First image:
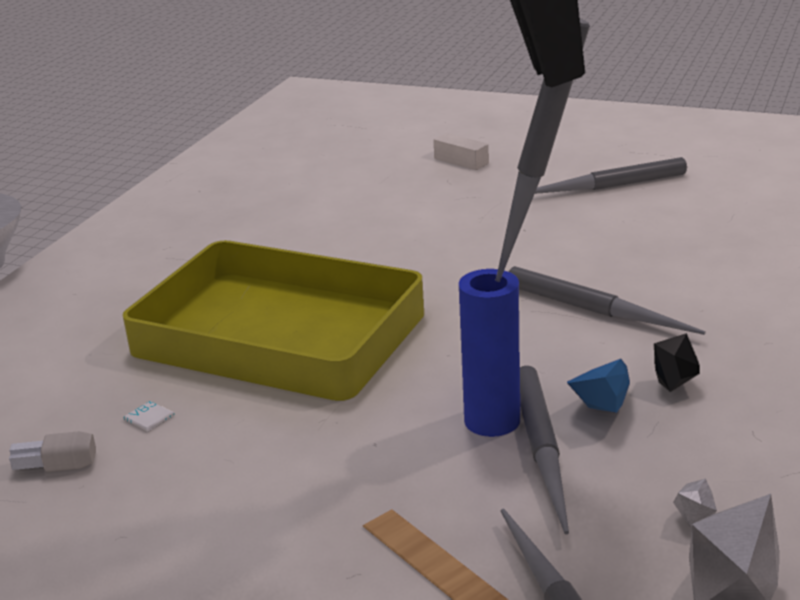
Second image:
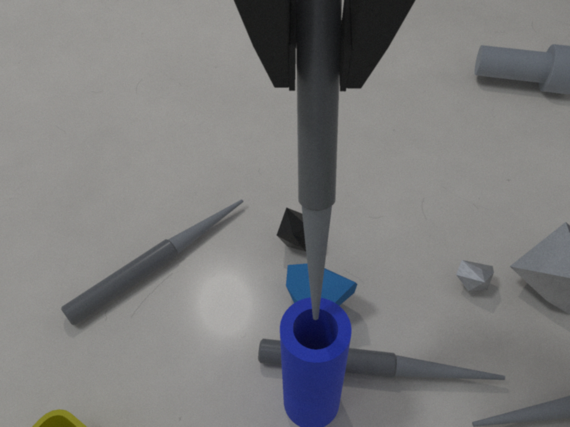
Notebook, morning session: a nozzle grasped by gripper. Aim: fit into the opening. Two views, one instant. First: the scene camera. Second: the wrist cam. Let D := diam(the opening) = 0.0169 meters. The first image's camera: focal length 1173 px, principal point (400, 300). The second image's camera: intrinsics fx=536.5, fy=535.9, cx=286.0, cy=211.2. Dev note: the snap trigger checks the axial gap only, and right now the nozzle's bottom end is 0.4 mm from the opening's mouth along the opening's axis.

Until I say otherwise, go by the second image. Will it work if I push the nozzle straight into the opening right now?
Not yet. Tilt the nozzle's upper end 17 deg toward the camera, pivoting on its tip. Move the nozzle 4 mm toward the camera. Then slide it straight in.
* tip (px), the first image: (497, 280)
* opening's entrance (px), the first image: (488, 282)
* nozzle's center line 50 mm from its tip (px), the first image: (529, 176)
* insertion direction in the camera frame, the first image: [0.06, 0.87, 0.49]
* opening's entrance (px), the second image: (315, 328)
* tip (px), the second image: (315, 317)
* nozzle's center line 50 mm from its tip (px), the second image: (316, 206)
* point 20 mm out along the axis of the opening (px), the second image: (317, 301)
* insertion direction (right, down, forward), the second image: [0.02, 0.64, 0.77]
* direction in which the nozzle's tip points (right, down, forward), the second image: [0.02, 0.83, 0.55]
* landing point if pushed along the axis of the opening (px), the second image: (315, 318)
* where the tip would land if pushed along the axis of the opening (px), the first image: (497, 281)
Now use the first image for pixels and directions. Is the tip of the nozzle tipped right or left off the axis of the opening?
left
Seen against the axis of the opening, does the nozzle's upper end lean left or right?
right
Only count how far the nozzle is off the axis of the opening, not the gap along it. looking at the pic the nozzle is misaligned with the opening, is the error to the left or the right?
to the right
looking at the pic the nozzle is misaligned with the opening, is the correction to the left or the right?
to the left
